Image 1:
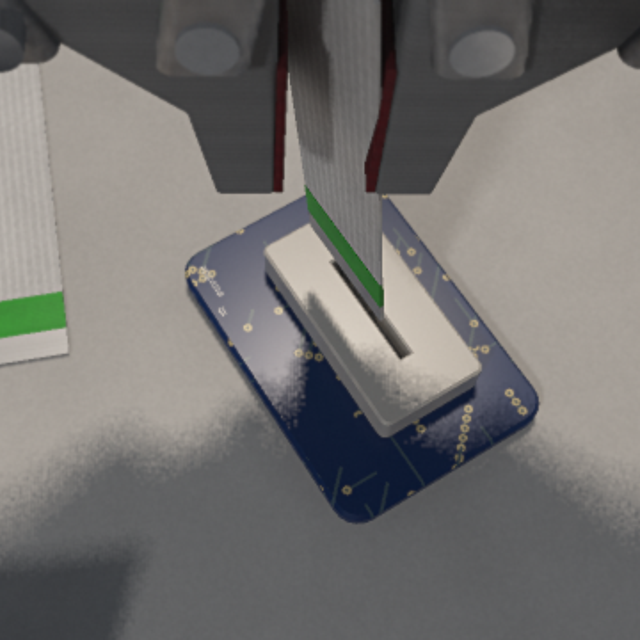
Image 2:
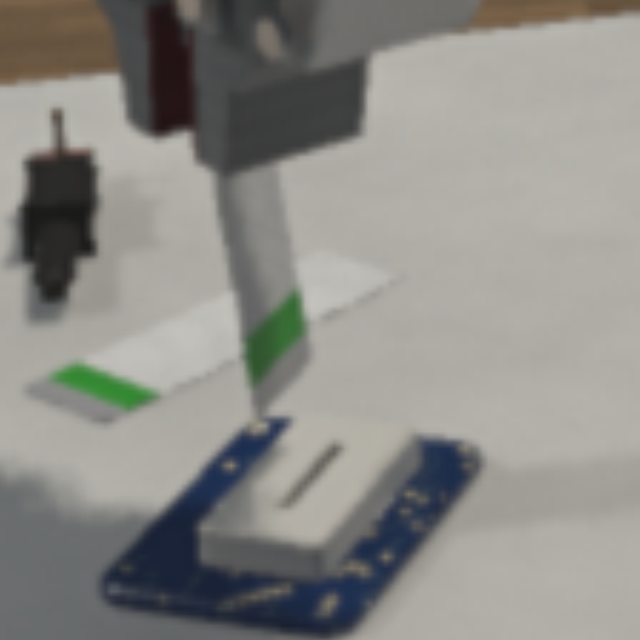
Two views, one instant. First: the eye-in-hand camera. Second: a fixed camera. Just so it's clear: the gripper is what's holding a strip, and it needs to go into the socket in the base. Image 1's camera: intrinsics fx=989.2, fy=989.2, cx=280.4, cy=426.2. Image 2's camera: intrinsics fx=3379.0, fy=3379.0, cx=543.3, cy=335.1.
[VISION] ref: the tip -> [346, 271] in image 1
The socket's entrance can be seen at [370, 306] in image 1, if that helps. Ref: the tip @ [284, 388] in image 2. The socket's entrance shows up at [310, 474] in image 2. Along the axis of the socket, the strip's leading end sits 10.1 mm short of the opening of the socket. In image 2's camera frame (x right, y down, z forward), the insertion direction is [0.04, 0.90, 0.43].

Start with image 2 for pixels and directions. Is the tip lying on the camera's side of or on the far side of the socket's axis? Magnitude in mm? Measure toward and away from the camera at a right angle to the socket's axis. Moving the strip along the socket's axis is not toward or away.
Far side, 3 mm
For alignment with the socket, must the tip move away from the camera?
No
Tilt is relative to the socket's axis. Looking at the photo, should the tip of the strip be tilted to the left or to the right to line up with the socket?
To the left.
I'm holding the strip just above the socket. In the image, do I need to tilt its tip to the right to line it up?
No
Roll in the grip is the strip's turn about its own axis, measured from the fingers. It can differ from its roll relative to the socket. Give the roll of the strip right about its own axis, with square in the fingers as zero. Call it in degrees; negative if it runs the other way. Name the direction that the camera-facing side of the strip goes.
32
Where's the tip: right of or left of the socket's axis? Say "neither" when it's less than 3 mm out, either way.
neither
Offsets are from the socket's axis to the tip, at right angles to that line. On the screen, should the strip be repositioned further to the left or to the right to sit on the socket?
It should be repositioned further to the right.
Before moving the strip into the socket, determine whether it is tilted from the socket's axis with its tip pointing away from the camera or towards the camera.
Towards
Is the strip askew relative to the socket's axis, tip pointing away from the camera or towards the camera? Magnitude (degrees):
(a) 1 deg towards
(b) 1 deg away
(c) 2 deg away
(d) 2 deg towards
d
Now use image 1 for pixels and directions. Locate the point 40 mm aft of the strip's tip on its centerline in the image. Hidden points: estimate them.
[328, 68]
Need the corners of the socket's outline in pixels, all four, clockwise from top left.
[331, 262], [341, 256], [411, 352], [400, 358]
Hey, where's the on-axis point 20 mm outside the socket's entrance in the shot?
[382, 226]
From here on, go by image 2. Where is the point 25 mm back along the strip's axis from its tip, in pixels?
[249, 193]
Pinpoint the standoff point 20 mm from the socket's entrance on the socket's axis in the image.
[299, 322]
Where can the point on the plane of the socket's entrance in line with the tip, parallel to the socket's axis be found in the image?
[290, 464]
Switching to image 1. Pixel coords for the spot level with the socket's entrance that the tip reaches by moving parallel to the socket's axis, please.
[343, 308]
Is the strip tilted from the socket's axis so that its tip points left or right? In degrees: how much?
Right, 4 deg
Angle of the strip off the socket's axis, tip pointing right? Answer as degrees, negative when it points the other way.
4
